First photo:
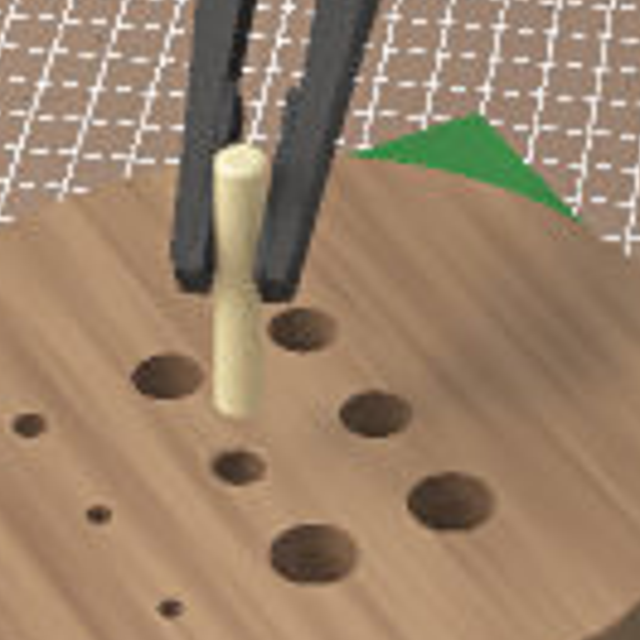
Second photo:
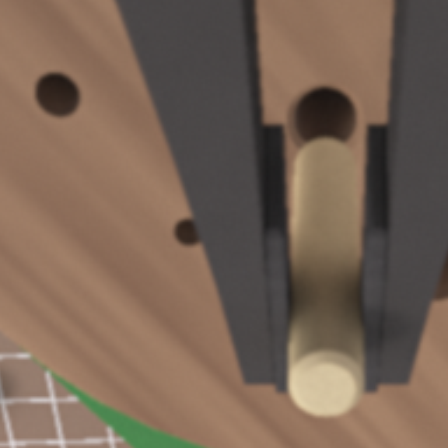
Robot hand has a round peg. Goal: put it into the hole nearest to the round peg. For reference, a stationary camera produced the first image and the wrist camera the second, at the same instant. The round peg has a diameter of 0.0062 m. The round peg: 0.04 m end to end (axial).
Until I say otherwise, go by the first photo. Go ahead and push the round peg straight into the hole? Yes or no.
Yes. It's lined up and straight, so push it straight in.
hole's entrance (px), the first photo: (240, 463)
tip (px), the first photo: (240, 404)
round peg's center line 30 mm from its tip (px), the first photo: (240, 219)
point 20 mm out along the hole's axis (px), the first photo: (240, 343)
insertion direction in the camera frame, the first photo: [-0.09, 0.83, 0.54]
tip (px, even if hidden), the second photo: (325, 165)
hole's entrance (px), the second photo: (325, 121)
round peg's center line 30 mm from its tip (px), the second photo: (326, 324)
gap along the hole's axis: 10 mm
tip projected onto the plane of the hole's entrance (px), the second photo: (325, 121)
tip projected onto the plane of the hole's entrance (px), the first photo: (239, 463)
